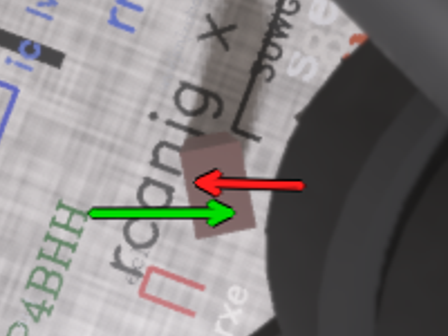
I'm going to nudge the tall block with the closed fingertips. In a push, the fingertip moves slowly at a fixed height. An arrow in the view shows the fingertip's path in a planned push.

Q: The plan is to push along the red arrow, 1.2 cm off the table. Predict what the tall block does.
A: It slides, and turns clockwise by about 60° (seen from above).

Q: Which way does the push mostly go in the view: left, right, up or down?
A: left

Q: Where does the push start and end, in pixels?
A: From (300, 185) to (199, 182)
